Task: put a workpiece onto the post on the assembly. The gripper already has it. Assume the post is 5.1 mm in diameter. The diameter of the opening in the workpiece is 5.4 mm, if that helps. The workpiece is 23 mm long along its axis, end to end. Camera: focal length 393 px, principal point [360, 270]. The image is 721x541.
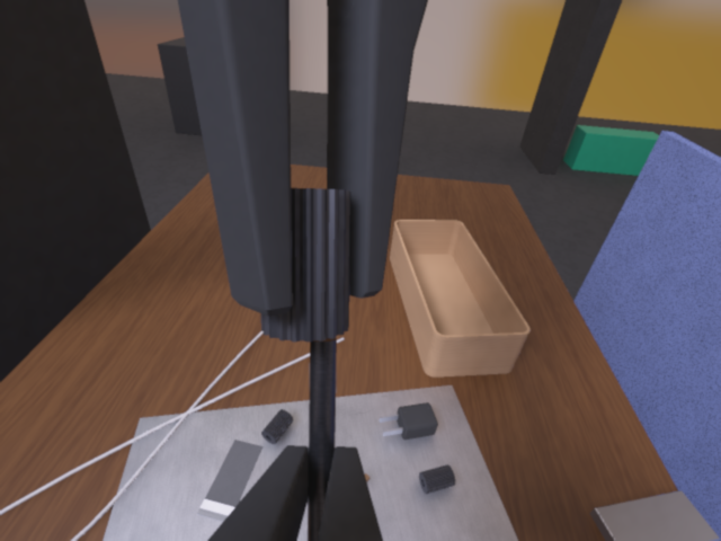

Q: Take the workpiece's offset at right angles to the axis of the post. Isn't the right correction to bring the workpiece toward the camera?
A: No
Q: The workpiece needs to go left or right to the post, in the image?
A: Right
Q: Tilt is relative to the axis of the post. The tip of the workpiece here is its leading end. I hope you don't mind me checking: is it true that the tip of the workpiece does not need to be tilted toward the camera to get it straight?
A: No
